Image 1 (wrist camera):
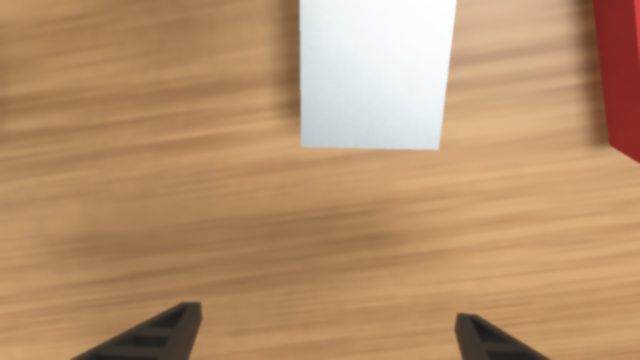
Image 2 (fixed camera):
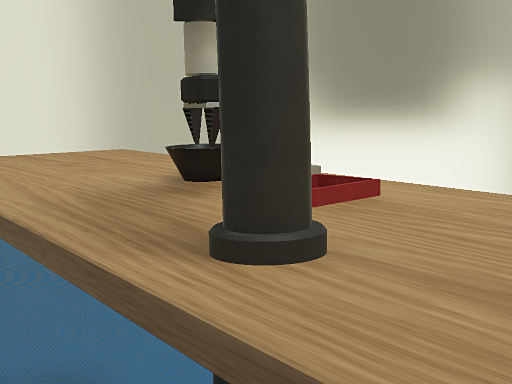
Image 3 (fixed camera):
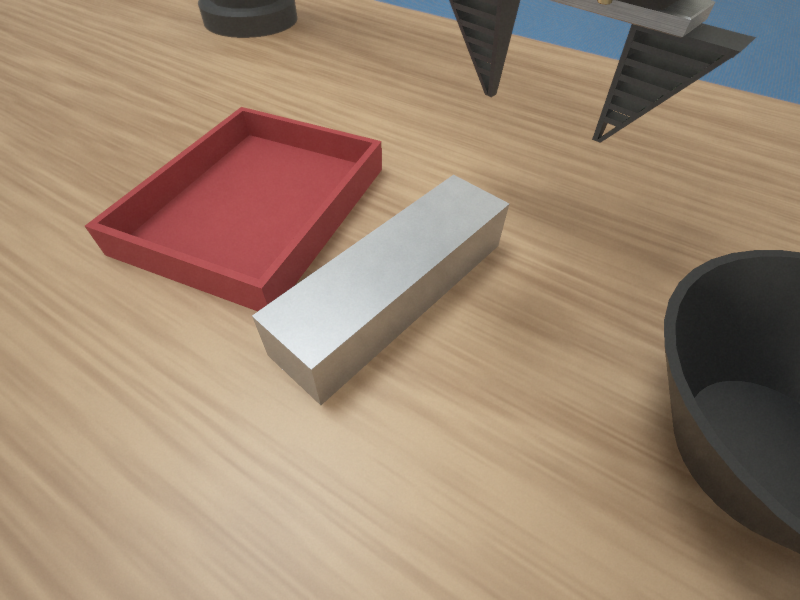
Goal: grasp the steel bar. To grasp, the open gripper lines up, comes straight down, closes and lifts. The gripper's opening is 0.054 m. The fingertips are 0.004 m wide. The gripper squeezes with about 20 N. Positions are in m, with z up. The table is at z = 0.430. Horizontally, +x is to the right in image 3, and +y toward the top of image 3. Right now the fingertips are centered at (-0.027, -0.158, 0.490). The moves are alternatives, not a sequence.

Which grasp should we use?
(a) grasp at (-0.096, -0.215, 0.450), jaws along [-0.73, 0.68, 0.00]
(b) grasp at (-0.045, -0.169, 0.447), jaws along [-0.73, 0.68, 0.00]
(a)
